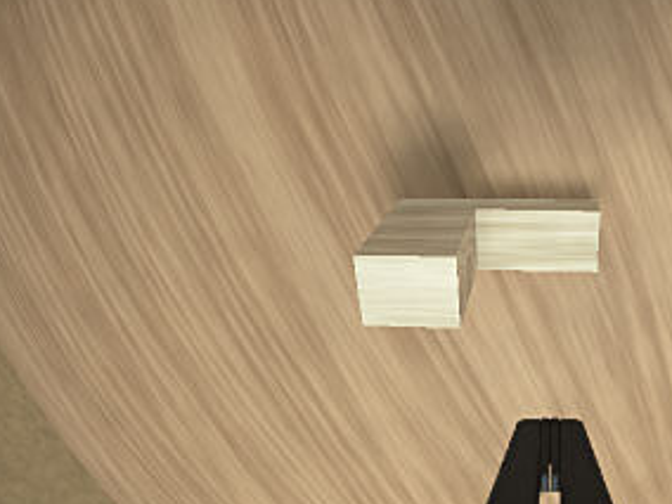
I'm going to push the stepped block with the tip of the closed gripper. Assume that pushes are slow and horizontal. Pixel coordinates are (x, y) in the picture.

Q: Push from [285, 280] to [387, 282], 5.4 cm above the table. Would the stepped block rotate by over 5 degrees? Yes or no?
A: No
